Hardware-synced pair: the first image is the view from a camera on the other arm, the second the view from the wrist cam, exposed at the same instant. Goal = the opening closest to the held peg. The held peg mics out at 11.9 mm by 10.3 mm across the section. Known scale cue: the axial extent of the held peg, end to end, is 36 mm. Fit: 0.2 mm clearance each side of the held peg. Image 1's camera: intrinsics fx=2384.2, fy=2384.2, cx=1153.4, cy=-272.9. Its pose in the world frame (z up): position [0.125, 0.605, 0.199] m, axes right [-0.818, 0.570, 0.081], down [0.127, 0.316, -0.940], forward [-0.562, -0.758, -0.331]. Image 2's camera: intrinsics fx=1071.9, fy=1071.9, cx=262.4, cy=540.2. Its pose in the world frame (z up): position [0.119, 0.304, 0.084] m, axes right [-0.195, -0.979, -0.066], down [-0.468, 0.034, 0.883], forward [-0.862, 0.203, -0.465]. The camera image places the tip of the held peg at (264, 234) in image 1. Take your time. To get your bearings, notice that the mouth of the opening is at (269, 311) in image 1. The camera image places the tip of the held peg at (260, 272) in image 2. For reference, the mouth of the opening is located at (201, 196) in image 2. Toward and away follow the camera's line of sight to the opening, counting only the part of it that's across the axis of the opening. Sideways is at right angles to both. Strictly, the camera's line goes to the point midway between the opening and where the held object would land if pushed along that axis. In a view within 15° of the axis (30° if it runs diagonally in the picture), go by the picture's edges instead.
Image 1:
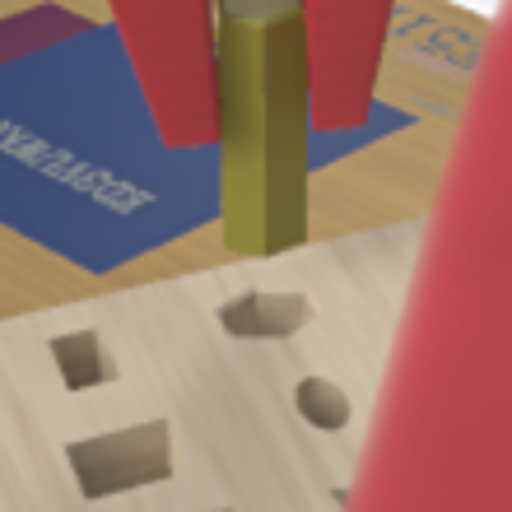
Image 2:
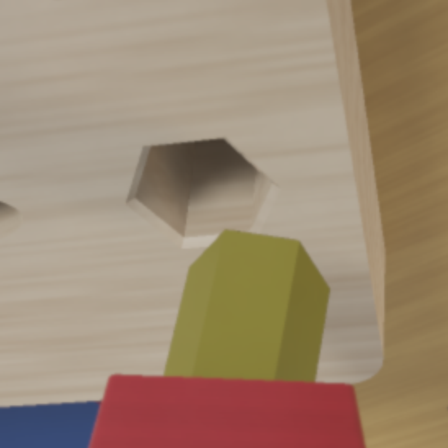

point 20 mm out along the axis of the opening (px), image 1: (263, 176)
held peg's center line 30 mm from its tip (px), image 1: (262, 40)
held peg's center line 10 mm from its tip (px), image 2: (241, 370)
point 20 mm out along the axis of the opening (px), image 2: (178, 384)
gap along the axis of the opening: 8.1 mm
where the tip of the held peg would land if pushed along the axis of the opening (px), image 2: (266, 201)
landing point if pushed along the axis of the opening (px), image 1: (267, 287)
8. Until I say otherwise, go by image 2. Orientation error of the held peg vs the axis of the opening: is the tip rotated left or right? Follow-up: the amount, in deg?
right, 5 deg
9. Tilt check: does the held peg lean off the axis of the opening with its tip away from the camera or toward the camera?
toward
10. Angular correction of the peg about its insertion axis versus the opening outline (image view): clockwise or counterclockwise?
counterclockwise
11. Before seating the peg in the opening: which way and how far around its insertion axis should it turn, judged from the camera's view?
counterclockwise 14°
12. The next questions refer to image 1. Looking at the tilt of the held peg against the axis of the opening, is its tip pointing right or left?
left
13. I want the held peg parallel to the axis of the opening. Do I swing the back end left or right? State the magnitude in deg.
left, 2 deg
